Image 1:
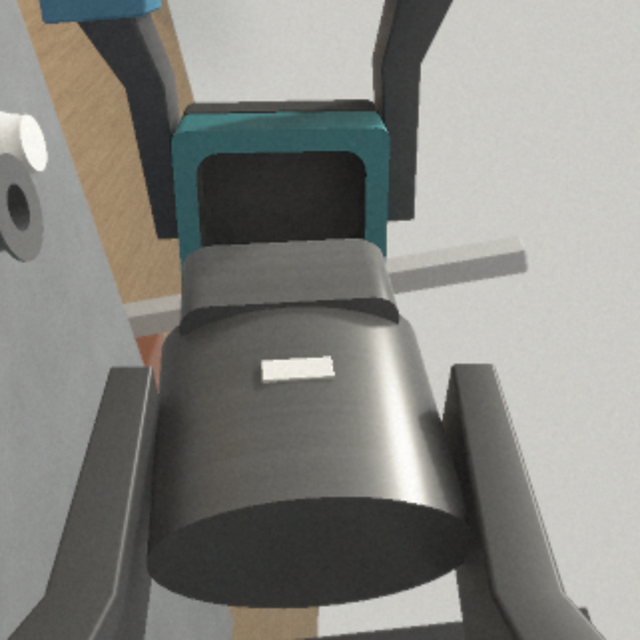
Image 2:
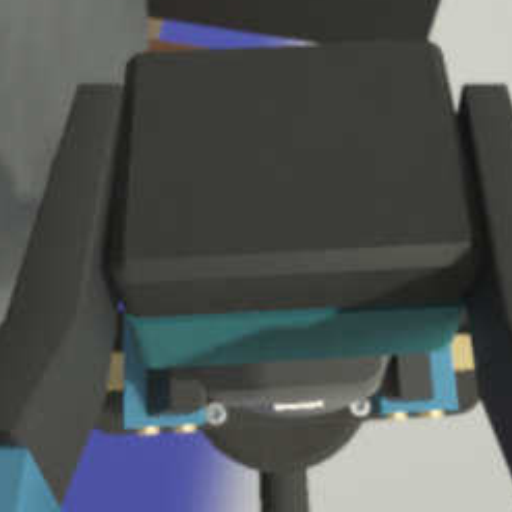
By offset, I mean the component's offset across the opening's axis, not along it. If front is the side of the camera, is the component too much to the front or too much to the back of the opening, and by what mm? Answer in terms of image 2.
Too much to the back, 2.9 mm.
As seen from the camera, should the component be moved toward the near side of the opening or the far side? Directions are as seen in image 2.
near
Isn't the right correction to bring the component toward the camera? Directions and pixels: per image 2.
Yes
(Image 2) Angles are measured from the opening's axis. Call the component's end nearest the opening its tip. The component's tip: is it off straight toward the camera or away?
Toward, by 12°.
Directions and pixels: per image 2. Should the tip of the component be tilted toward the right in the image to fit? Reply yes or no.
yes
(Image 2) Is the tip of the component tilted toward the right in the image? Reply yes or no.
no
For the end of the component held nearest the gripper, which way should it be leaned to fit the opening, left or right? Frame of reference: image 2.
left
